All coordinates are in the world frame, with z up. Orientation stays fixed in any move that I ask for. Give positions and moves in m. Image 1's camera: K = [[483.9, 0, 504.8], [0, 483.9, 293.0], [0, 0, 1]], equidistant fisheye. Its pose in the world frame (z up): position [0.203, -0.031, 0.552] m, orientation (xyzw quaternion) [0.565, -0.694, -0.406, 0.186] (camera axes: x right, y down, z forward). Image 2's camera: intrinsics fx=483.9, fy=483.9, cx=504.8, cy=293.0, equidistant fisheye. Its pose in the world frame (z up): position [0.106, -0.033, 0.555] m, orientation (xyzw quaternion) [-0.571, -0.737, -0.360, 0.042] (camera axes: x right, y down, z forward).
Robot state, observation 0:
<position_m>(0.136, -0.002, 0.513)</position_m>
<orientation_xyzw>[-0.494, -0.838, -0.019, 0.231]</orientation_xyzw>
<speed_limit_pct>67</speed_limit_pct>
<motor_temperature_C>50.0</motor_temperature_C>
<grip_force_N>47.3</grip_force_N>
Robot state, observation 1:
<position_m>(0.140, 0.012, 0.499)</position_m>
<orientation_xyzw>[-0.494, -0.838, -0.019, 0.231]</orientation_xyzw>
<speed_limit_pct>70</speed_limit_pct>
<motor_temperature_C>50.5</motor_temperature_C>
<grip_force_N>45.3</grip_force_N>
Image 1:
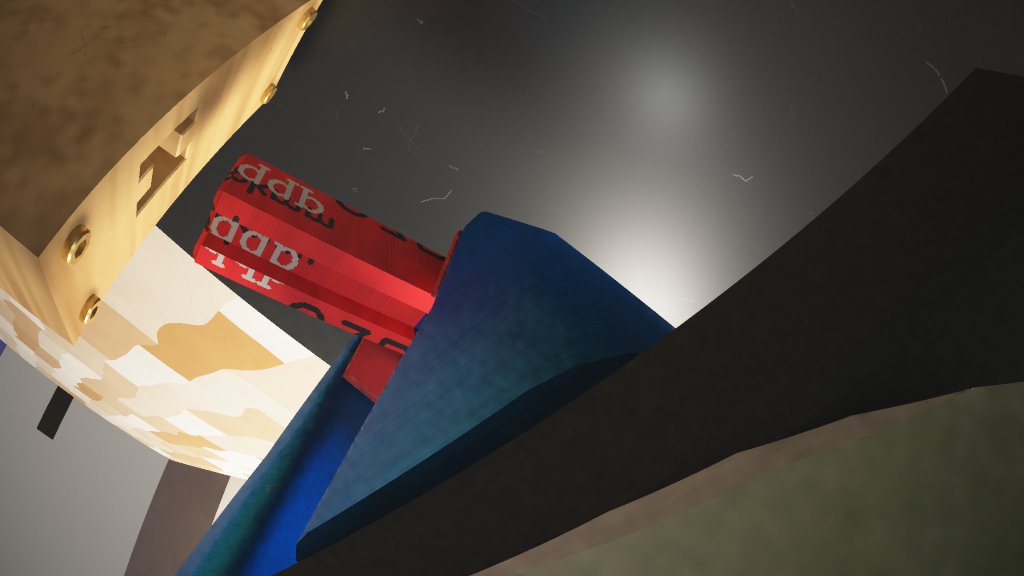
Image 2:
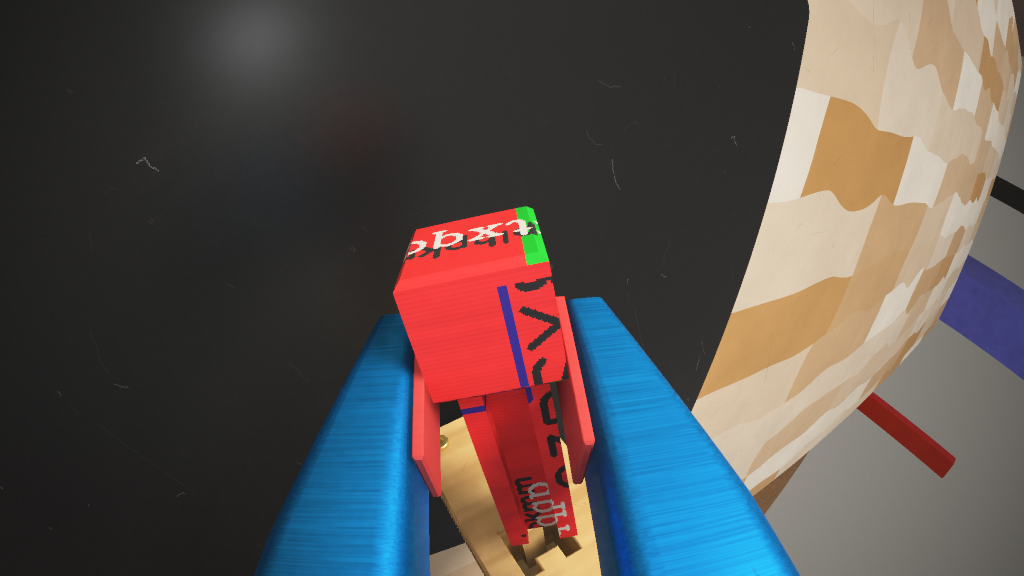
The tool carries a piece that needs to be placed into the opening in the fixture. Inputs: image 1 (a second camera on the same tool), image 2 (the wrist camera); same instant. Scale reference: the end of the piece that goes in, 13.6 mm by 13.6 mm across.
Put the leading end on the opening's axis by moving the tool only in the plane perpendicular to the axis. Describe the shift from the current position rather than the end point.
(0.001, -0.002, 0.000)

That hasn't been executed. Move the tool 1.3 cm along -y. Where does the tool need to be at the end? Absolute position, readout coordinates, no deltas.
(0.140, -0.001, 0.499)
